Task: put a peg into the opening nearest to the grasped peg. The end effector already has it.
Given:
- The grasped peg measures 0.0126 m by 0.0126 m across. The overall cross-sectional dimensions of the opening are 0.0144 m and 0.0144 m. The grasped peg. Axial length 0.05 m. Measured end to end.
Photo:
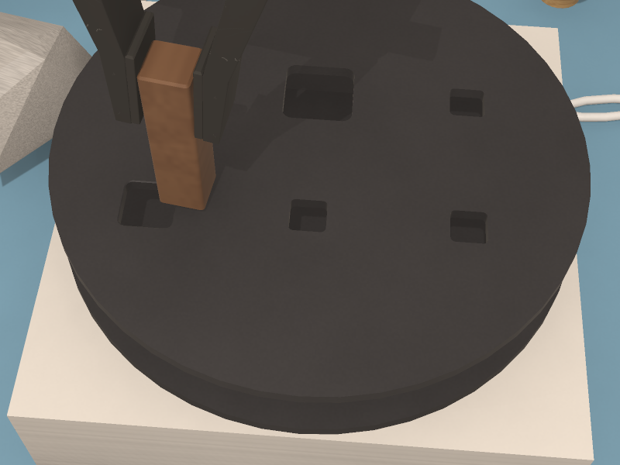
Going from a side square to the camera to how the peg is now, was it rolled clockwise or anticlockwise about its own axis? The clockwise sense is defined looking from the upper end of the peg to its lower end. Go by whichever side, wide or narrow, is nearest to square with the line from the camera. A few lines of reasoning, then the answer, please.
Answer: Across its lower end, its midline runs from (167,184) to (208,192)
Square to the camera, that would run from (167,191) to (209,185)
So it's rolled about 23° clockwise
Answer: clockwise
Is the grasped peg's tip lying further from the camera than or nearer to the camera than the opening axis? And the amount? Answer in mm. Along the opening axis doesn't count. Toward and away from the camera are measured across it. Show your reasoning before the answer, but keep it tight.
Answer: Lower end at (188,188), opening at (148,204)
Gap along the axis ≈ 1.3 mm
Pushed straight in, it lands at (188,191)
Its miss has a component of 5.7 px further from the camera
Scale that way ≈ 3.02 px/mm
Offset = 5.7 / 3.02 = 1.9 mm
Answer: further, 1.9 mm
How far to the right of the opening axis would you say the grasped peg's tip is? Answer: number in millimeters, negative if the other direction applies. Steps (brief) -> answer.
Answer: Lower end at (188,188), opening at (148,204)
Gap along the axis ≈ 1.3 mm
Pushed straight in, it lands at (188,191)
Its miss has a component of 41.9 px to the right
Scale that way ≈ 3.73 px/mm
Offset = 41.9 / 3.73 = 11.2 mm
Answer: 11.2
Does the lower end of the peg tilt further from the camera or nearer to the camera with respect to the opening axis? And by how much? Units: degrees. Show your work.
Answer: If it were straight, the peg would be seen about 36° from end-on
It's seen about 36° from end-on
Its upper end leans 36 - 36 = 0°
Answer: 0°
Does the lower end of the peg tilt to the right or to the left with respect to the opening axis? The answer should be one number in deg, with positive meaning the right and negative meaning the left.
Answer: 0
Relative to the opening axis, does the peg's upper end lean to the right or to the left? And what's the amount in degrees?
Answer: 0°
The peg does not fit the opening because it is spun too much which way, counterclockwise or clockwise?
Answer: clockwise
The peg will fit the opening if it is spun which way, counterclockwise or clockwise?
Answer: counterclockwise
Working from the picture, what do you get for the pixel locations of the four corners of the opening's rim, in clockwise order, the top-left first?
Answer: (126,180), (178,184), (170,228), (117,224)
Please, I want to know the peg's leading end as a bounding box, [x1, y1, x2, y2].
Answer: [161, 168, 214, 209]
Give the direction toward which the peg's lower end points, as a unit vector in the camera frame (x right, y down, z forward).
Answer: [-0.02, 0.54, 0.84]
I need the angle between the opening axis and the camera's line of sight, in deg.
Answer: 35°
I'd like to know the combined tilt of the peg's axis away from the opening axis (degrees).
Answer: 0°
